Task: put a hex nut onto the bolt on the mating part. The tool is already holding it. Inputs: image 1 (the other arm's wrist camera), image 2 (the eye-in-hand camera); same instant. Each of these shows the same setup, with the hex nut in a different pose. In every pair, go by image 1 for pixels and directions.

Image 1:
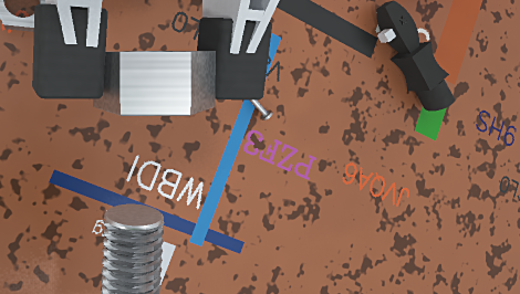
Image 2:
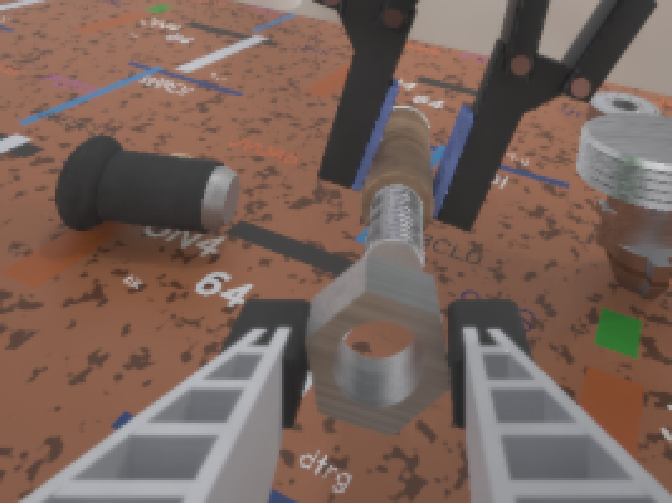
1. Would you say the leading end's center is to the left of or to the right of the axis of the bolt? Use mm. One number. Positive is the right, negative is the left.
2.7

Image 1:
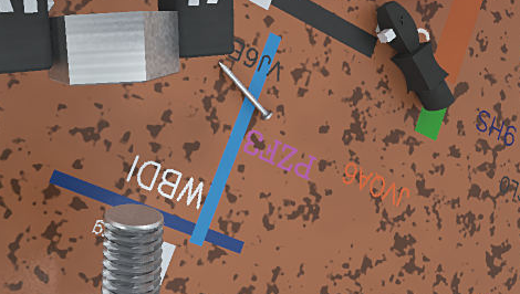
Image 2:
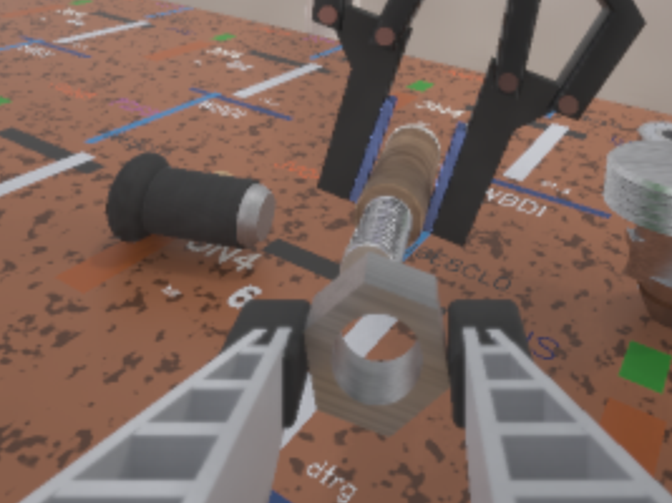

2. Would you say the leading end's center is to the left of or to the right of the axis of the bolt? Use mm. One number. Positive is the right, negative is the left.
-4.8

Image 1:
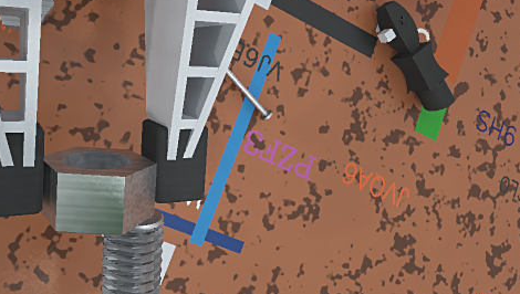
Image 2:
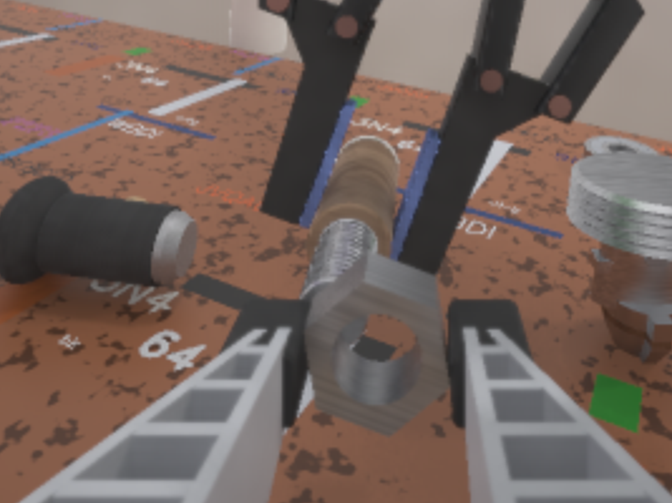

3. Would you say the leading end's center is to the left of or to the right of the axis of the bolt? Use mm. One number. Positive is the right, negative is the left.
-7.5

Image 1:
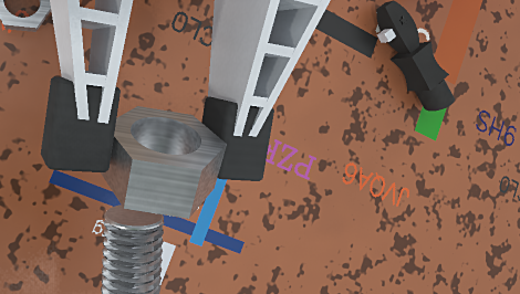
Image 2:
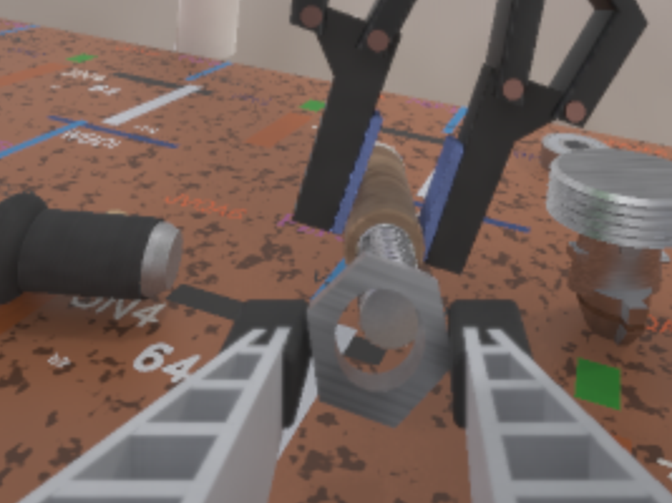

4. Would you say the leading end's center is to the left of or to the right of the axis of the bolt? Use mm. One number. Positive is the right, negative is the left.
3.9

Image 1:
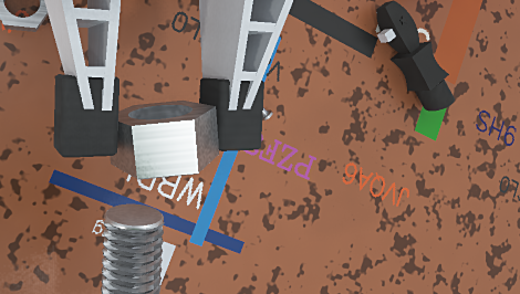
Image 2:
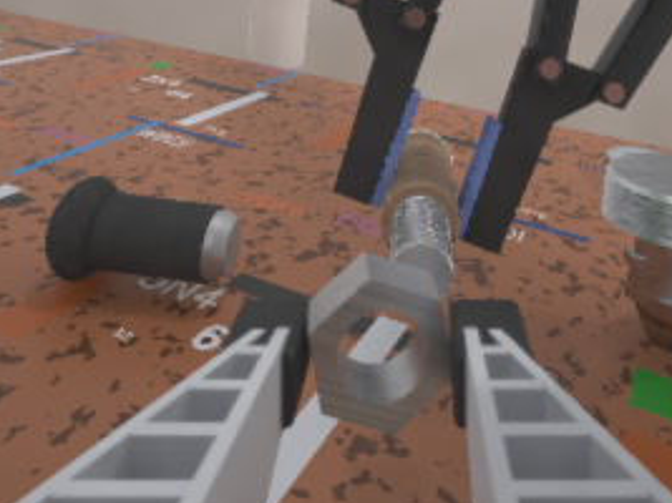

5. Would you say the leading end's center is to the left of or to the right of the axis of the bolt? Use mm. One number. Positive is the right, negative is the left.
5.6
